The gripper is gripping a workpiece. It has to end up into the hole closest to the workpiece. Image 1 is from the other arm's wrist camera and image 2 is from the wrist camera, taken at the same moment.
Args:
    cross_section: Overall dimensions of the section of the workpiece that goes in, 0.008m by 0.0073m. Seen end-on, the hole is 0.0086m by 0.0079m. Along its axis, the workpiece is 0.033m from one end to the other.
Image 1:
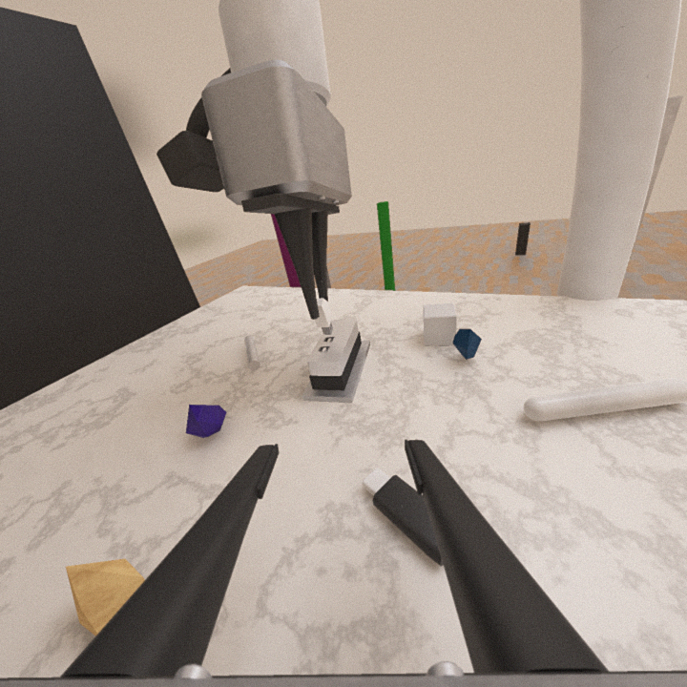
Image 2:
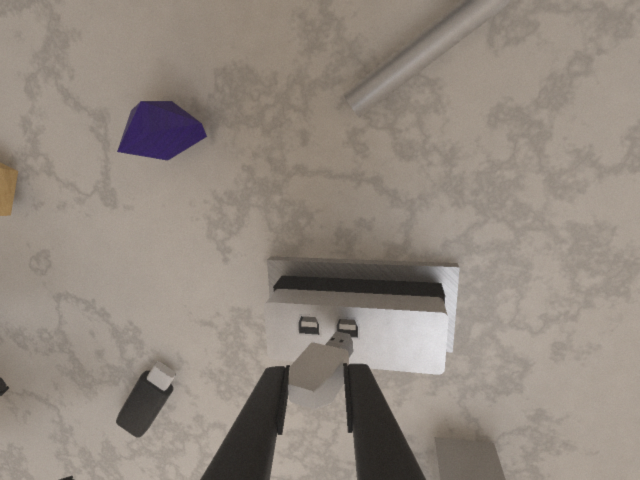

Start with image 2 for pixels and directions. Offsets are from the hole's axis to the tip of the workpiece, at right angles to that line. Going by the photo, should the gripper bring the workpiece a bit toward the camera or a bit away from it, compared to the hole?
A bit toward the camera, 1 mm.
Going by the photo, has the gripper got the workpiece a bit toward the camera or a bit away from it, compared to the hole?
A bit away from the camera, 1 mm.
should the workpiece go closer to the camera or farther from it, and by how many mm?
closer to the camera, 1 mm
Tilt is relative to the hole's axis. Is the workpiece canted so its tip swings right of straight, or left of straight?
Right
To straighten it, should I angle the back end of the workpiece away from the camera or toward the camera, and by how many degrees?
Toward the camera, 5 degrees
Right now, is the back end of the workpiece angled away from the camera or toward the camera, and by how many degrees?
Away from the camera, 5 degrees
